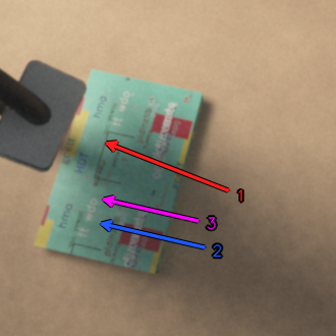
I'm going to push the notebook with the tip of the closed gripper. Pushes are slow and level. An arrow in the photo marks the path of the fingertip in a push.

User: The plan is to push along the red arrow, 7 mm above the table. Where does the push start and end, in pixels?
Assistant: From (227, 190) to (107, 143)

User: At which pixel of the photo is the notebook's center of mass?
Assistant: (123, 167)

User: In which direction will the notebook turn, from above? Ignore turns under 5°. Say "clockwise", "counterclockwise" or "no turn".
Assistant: counterclockwise
